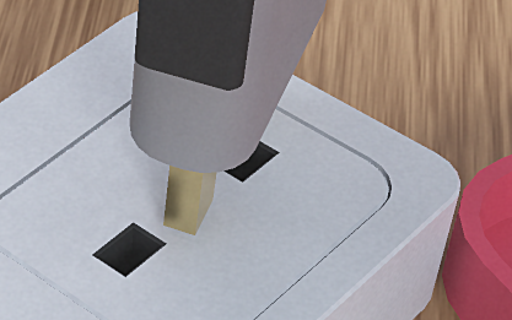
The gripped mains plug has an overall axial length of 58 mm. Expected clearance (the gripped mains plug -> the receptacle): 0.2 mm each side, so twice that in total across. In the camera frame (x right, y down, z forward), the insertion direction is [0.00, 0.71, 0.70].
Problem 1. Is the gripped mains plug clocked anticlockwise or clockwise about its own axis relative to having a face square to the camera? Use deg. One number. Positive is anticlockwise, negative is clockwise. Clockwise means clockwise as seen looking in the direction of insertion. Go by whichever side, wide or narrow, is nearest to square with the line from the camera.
-14
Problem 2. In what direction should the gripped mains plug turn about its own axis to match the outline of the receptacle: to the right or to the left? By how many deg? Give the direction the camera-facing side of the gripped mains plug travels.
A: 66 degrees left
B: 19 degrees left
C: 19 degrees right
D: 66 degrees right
B
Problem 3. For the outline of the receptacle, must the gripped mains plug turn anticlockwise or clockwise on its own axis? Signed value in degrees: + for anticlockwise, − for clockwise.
-19
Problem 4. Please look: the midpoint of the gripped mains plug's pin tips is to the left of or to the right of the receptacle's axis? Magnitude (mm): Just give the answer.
Right, 2.9 mm
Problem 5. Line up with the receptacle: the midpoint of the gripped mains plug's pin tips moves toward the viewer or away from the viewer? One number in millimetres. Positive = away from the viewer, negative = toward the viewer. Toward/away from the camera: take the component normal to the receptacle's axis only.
-8.0
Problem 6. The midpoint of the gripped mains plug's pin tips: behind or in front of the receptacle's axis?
Behind
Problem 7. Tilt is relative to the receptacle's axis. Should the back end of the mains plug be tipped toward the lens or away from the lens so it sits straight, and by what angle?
Away from the lens, 3°
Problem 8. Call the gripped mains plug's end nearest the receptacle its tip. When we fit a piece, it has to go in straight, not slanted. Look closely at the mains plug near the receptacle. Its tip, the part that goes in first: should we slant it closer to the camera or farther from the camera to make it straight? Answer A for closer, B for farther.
A
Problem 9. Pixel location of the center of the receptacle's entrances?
[188, 202]
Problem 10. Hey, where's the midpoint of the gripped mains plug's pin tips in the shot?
[218, 156]
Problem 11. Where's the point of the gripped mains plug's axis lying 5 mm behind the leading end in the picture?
[222, 127]
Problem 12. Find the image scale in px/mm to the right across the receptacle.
8.3
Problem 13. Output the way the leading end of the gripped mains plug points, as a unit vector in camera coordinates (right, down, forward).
[0.00, 0.68, 0.74]
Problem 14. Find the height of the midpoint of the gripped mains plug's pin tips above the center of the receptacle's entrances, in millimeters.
0.8 mm
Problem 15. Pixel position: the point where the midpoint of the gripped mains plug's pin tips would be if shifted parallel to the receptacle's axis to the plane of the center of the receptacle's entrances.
[217, 160]
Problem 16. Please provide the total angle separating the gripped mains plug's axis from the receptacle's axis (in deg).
3 degrees
